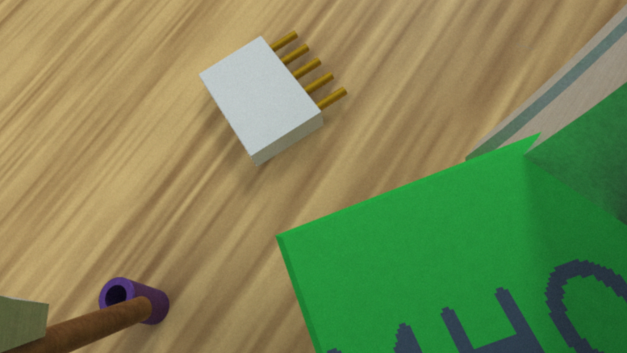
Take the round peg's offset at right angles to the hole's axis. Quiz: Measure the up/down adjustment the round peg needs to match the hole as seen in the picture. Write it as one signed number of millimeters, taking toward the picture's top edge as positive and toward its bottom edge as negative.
+1 mm
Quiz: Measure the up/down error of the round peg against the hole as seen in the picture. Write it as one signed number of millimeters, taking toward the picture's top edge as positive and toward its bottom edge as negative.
-1 mm
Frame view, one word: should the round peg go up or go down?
up
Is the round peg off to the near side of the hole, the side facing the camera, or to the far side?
near
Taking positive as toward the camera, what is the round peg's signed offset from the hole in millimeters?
+10 mm
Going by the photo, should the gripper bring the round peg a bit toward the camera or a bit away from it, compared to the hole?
A bit away from the camera, 10 mm.
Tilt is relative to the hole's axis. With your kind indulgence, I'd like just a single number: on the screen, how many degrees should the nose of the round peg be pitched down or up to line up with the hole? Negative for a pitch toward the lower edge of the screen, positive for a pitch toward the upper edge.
-17.9°
